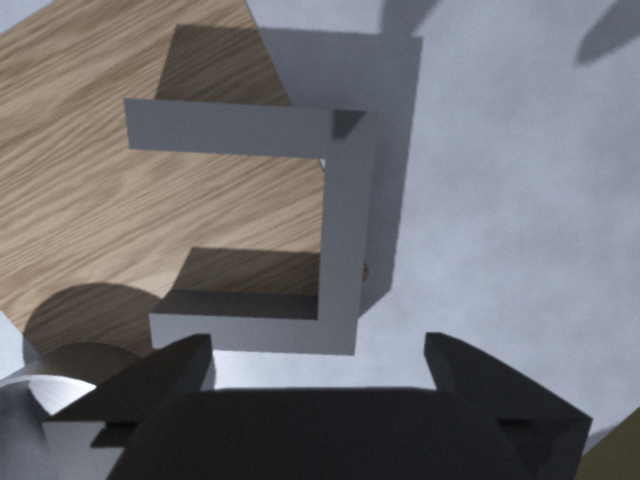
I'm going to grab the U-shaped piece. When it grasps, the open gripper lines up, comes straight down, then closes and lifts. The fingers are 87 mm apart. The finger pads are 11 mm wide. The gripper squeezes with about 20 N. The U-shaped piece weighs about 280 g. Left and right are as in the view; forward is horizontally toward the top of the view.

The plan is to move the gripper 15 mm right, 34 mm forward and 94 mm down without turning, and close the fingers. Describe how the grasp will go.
It's held firmly, and lifts cleanly.

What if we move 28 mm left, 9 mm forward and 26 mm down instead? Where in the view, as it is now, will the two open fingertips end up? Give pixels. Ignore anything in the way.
[166, 293] and [350, 292]

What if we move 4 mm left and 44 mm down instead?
[227, 294] and [391, 293]

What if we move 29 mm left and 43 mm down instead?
[180, 295] and [345, 294]

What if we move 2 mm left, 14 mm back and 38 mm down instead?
[232, 323] and [397, 322]
